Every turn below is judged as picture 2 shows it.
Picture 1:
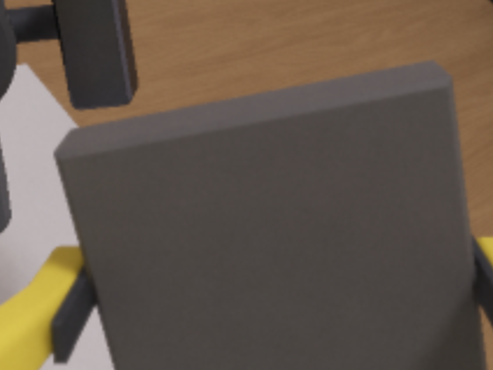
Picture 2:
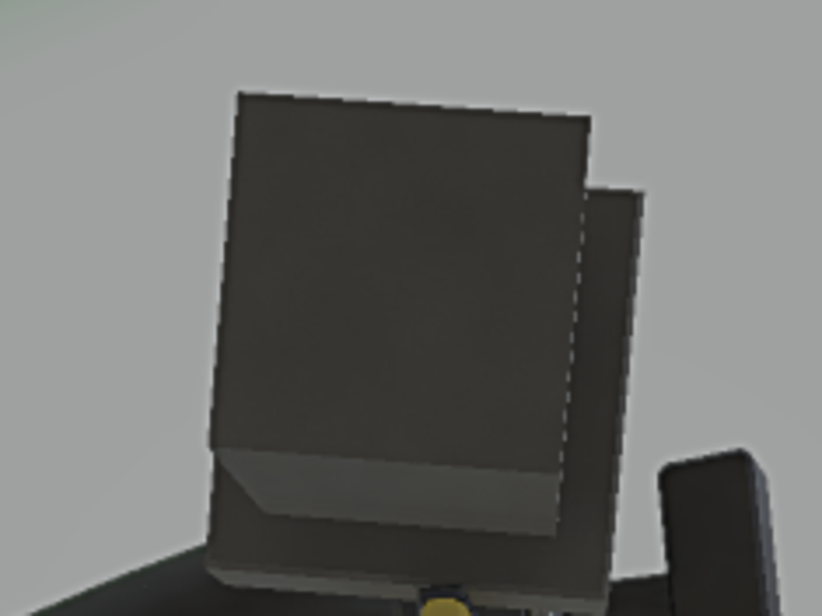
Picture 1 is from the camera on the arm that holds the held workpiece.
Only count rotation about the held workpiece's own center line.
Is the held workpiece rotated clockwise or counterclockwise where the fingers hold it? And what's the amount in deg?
9° clockwise

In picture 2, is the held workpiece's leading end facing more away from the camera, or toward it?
toward
